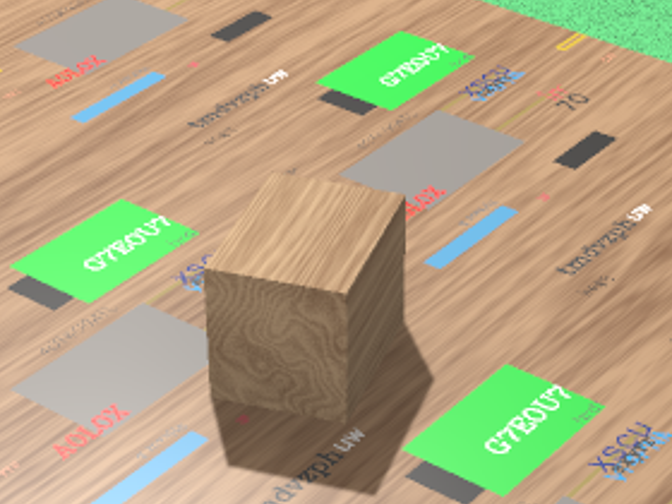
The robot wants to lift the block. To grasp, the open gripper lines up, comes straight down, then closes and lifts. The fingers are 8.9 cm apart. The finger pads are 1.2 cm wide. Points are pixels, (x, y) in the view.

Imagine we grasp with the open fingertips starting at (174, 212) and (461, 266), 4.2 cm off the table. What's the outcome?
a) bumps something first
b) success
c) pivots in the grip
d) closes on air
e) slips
b
